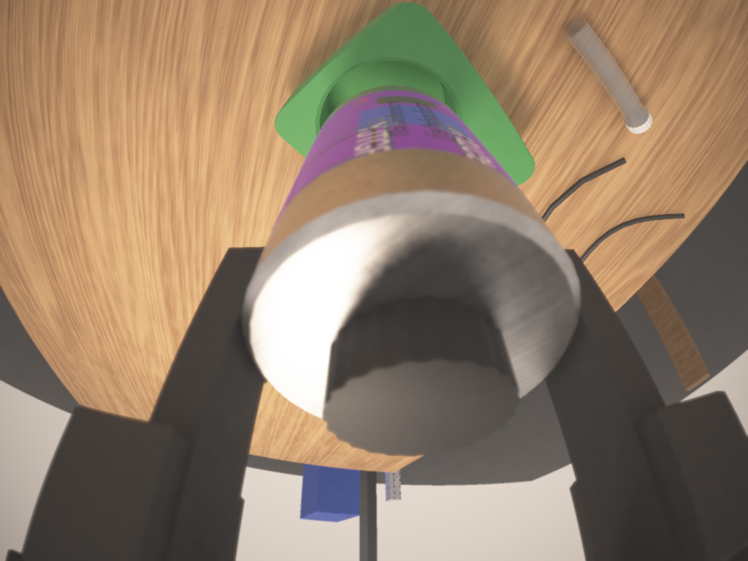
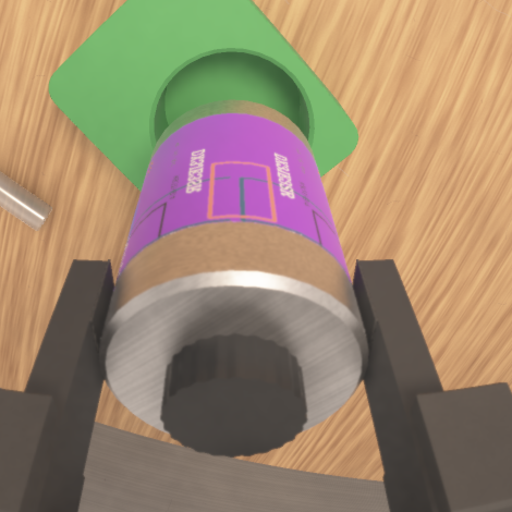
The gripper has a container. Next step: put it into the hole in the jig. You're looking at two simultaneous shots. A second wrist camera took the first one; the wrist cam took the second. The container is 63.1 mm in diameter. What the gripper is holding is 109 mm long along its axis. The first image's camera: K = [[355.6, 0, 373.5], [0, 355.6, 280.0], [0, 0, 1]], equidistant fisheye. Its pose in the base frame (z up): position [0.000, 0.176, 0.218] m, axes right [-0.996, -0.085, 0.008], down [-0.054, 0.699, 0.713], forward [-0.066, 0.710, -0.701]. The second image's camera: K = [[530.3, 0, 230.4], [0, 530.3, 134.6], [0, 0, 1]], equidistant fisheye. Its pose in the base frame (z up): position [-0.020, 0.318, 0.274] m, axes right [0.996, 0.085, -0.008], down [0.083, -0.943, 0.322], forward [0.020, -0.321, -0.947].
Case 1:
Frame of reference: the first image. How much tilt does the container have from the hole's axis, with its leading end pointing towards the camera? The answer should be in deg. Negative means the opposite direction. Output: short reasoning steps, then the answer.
If it were straight, the container would be seen about 27° from end-on
It's seen about 21° from end-on
Its rear end leans 27 - 21 = 6° towards the camera, so its leading end points away from the camera
Answer: -6
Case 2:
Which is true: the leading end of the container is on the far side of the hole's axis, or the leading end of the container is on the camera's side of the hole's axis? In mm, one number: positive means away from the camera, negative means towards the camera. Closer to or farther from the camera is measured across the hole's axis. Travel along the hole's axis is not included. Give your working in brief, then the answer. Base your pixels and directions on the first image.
The first image: leading end at (393, 161), hole at (389, 128)
The second image: leading end at (232, 175), hole at (231, 130)
Let g be the gap along the axis, d the offset away from the first image's camera, and s the offset to the right in the first image
s ≈ -0.2 mm
In the first image it looks 13.4 mm out along the axis: 0.36 g + 0.93 d = 13.4
In the second image it looks 17.1 mm out along the axis: 0.31 g - 0.94 d + 0.14 s = 17.1
Solving: g = 45.5 mm, d = -3.2 mm
Answer: -3.2
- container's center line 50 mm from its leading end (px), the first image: (401, 224)
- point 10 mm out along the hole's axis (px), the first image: (390, 136)
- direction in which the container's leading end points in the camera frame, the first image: [0.00, -0.64, 0.77]
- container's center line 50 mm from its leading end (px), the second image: (233, 256)
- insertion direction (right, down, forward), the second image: [0.01, -0.32, 0.95]
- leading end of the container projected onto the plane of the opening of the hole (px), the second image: (233, 136)
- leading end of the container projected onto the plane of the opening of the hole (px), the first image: (388, 123)
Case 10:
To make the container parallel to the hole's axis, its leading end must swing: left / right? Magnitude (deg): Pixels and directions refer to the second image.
right, 1°
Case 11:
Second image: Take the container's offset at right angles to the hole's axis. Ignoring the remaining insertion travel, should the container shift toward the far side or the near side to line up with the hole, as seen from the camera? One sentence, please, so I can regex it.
It should shift toward the near side.
